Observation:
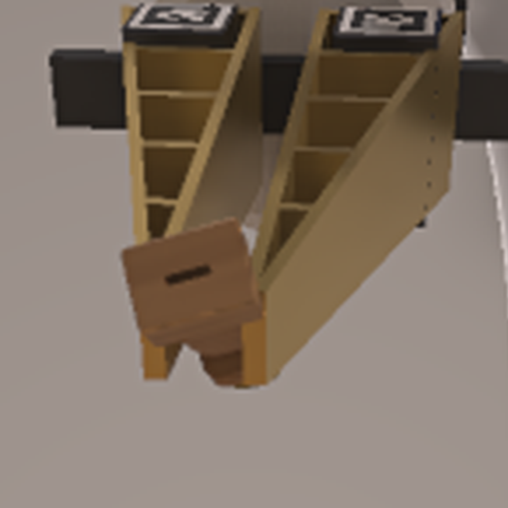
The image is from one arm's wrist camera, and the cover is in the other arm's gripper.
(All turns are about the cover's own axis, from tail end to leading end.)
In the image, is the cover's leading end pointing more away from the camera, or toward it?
toward

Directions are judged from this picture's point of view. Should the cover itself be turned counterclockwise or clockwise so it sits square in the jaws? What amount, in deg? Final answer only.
clockwise, 17°

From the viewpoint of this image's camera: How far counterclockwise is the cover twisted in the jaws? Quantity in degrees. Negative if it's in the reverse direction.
17

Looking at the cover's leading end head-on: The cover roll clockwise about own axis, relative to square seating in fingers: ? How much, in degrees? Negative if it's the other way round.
-17

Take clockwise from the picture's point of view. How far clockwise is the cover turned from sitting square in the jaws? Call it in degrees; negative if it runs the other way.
-17
